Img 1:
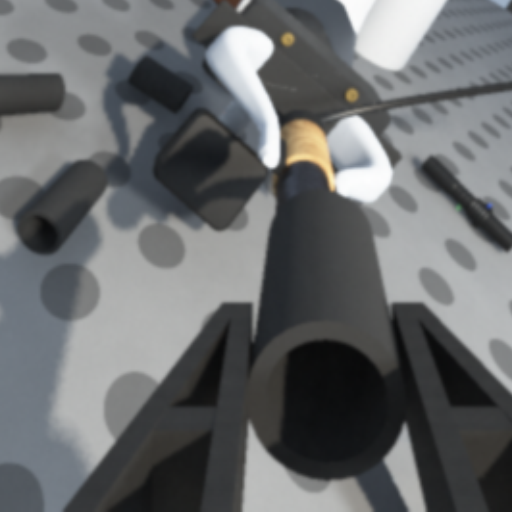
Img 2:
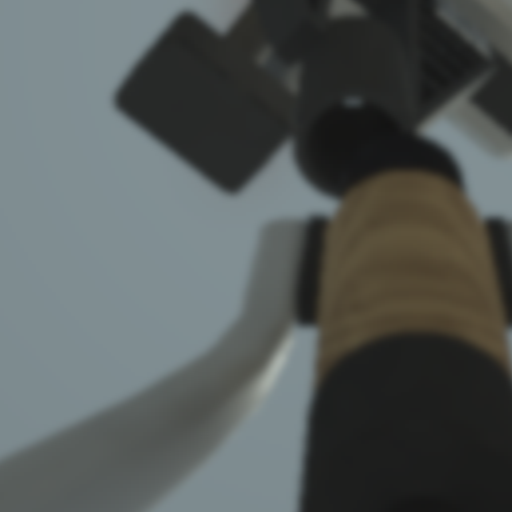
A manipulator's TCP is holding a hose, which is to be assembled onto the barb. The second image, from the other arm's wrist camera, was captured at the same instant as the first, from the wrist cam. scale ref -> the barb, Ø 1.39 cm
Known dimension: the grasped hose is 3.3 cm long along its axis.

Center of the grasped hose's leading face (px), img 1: (320, 240)
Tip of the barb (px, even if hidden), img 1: (305, 216)
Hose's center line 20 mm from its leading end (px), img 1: (323, 320)
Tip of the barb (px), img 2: (402, 176)
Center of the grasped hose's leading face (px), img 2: (355, 146)
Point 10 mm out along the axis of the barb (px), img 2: (400, 140)
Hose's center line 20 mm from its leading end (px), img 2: (353, 93)
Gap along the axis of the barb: 29.6 mm
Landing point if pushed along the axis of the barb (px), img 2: (350, 249)
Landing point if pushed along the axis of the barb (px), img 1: (312, 169)
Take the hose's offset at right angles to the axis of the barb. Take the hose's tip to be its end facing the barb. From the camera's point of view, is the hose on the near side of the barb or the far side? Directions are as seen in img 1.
The near side.
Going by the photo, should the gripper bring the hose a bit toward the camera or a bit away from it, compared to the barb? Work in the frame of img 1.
A bit away from the camera, 10.8 mm.
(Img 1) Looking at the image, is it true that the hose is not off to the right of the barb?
No
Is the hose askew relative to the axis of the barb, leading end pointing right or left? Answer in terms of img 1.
Right
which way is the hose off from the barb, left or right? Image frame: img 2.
left
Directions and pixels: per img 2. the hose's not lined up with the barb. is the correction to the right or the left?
to the right
